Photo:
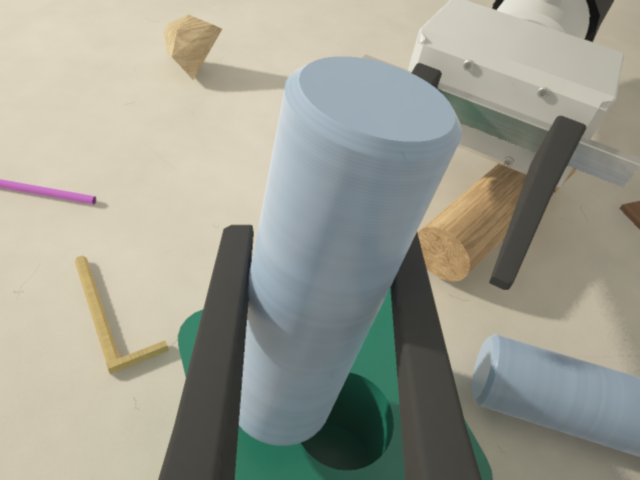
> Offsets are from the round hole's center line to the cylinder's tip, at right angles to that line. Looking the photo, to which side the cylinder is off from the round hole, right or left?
Left

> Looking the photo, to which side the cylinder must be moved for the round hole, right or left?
Right

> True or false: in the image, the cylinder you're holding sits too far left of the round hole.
True

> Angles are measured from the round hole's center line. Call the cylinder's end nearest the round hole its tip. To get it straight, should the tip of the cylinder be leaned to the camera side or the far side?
Lean it 6° to the far side.

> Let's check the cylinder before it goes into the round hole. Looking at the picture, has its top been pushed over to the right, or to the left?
Right

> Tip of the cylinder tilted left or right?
Left

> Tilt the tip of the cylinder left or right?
Right
